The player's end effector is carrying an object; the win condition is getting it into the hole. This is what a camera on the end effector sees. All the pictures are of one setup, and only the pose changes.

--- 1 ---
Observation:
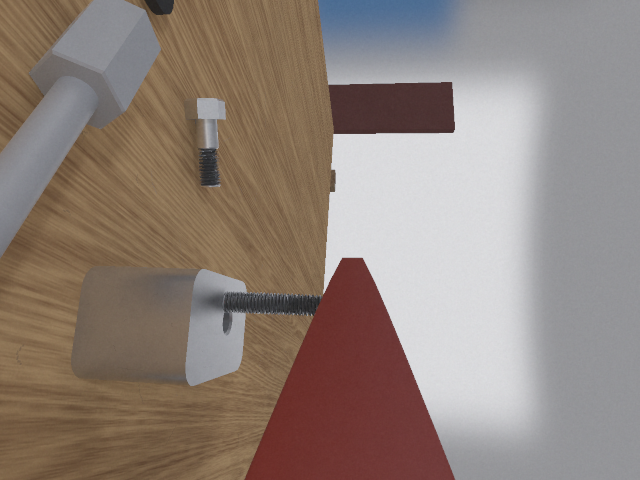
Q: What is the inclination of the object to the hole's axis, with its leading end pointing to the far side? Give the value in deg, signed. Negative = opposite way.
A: 0.0
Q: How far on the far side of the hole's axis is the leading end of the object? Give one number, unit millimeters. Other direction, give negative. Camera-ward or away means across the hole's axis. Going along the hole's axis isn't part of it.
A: -3.4
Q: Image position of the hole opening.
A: (227, 320)
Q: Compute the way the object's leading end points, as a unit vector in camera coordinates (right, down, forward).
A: [-0.99, -0.02, 0.12]

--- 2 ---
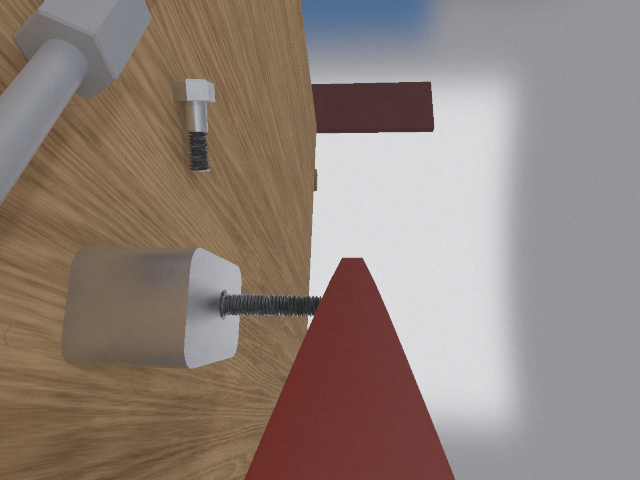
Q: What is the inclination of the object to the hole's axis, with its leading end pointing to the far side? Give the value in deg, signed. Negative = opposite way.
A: 0.0
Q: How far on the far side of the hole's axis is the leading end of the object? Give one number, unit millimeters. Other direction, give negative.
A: 0.0
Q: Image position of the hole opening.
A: (223, 304)
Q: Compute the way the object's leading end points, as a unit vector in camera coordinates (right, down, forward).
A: [-1.00, -0.01, 0.08]

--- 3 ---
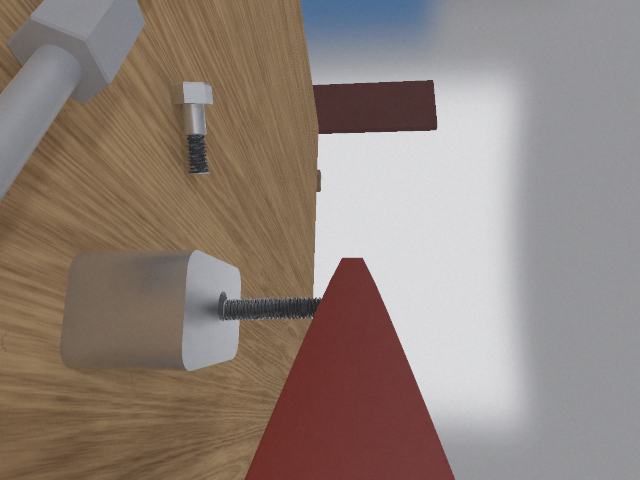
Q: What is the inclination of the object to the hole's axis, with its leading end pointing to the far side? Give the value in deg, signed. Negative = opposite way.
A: +1.7
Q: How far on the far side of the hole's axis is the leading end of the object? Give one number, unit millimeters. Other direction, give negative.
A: +1.3
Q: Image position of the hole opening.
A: (222, 306)
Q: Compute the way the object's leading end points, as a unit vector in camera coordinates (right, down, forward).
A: [-0.99, 0.04, 0.11]

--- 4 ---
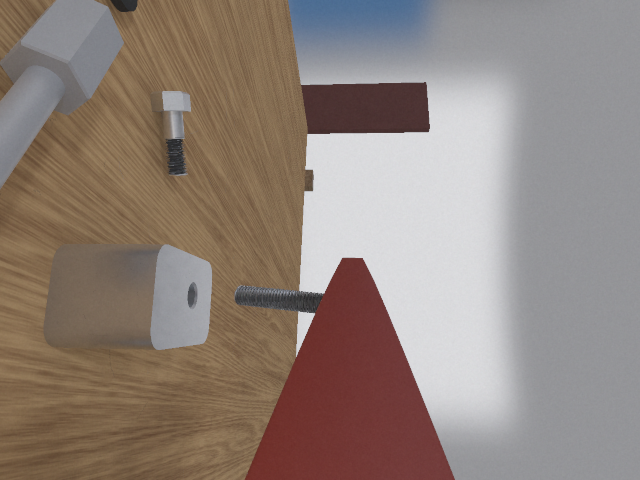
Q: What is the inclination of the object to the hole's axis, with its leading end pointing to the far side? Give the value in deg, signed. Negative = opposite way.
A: +18.6
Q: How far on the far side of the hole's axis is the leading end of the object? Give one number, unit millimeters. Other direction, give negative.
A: -1.3
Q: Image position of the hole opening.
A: (192, 295)
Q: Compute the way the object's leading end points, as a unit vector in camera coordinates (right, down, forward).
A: [-0.92, -0.04, 0.39]
